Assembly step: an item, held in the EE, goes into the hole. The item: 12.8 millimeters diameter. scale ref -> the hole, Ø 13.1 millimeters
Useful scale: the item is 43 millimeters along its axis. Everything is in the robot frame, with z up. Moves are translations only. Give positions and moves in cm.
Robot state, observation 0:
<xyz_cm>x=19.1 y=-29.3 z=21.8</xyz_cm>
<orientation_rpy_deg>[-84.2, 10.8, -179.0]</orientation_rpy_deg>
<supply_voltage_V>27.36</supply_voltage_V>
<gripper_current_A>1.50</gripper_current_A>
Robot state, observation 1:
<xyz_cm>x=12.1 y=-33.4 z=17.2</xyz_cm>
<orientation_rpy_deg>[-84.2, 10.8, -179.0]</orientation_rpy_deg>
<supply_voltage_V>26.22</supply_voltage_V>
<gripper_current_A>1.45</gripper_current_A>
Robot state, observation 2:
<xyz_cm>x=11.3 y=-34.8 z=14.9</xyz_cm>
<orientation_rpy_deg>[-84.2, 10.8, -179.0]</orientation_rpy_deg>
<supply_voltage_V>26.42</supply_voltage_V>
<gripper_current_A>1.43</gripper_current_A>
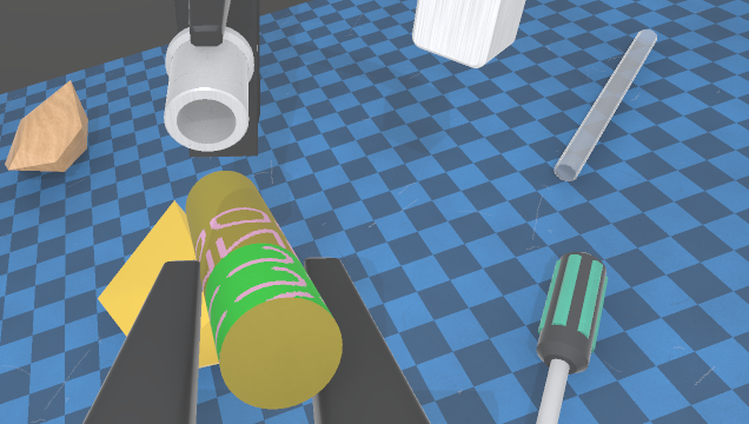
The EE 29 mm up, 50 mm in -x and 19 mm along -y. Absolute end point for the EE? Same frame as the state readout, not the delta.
x=6.3 y=-36.7 z=17.8
